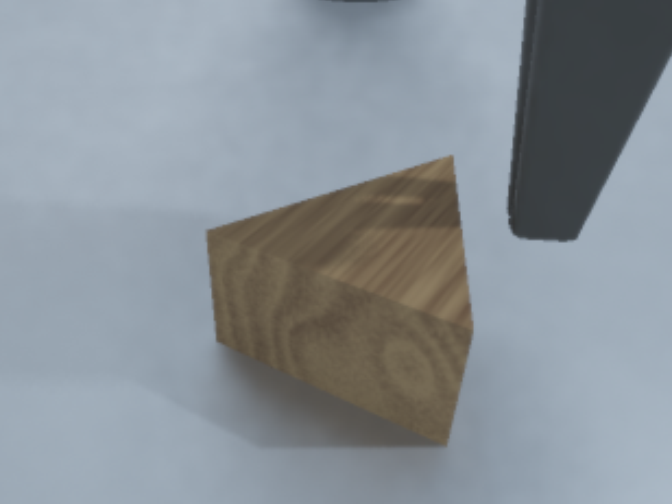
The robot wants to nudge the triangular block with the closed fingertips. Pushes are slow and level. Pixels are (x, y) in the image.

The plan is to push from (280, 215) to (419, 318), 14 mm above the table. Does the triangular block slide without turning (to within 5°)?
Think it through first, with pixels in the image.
In the image, it goes mostly right.
The center of mass is at (371, 286). Projected to the push's height, it's at (370, 298).
The push's line passes above the center of mass.
Pushing right, above the center of mass, turns it clockwise.
Answer: No
